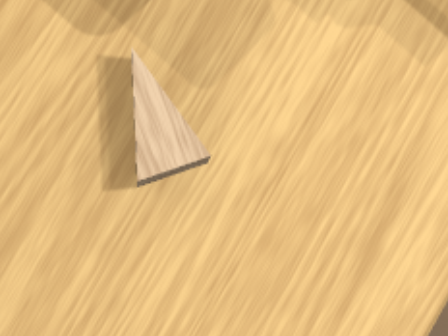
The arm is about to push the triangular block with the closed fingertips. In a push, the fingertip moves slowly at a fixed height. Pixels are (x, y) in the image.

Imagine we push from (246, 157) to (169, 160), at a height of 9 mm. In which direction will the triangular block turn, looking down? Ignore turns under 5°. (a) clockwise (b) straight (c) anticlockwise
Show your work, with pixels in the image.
In the image, it goes mostly left.
The center of mass is at (159, 132).
The push's line passes below the center of mass.
Pushing left, below the center of mass, turns it clockwise.
Answer: a
